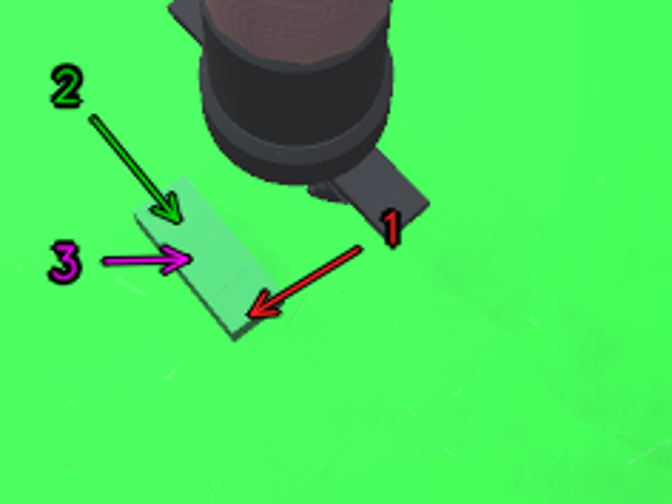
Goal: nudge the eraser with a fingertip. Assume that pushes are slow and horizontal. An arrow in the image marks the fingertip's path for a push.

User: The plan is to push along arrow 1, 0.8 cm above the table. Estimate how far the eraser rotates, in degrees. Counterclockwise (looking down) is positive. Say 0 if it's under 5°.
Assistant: -32
